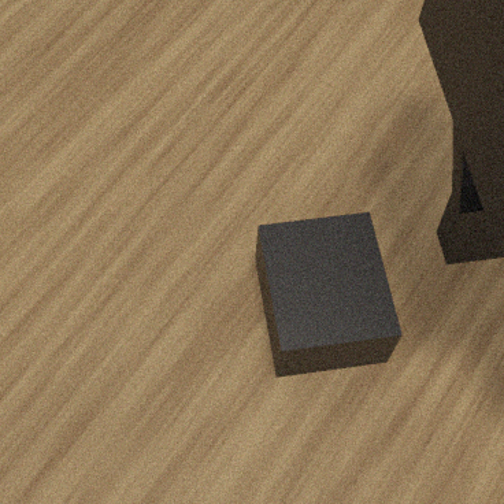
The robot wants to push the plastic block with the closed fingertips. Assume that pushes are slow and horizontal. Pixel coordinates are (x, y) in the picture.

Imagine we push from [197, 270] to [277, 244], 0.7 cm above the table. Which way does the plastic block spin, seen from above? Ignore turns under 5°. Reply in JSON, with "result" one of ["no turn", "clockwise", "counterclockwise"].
{"result": "clockwise"}
